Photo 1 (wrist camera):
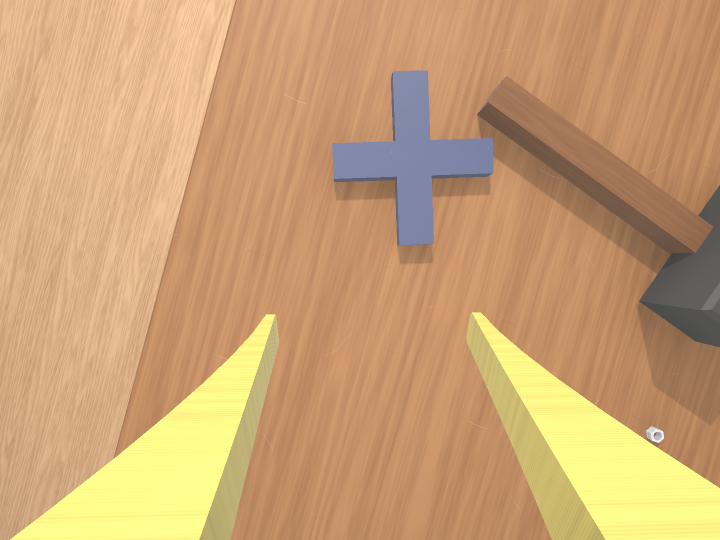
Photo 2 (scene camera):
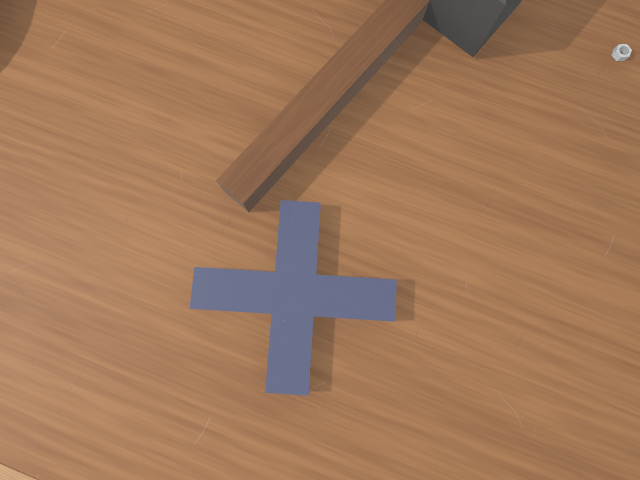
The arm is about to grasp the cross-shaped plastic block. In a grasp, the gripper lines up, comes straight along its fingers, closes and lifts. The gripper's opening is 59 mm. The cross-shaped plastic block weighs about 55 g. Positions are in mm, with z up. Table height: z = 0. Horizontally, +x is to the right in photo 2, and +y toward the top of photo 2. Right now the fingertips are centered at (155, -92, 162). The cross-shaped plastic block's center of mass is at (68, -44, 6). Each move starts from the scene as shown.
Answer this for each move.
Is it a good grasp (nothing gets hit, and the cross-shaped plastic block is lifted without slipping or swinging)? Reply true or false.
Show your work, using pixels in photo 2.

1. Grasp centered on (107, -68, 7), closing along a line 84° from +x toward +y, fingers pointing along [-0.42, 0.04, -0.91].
Open fingertips: (354, 387) and (363, 286)
Their height above the table: 7 mm
Way in: a finger hits the cross-shaped plastic block at (374, 287).
Answer: false

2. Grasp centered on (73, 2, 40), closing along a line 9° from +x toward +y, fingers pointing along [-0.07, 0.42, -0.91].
Open fingertips: (247, 217) and (354, 200)
Their height above the table: 40 mm
Way in: clear.
Between the pads: nothing. They close 29 mm short of it.
Answer: false

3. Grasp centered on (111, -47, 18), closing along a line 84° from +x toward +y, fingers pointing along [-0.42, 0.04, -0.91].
Open fingertips: (364, 351) and (372, 249)
Their height above the table: 18 mm
Way in: clear.
Between the pads: nothing. They close 5 mm short of it.
Answer: false
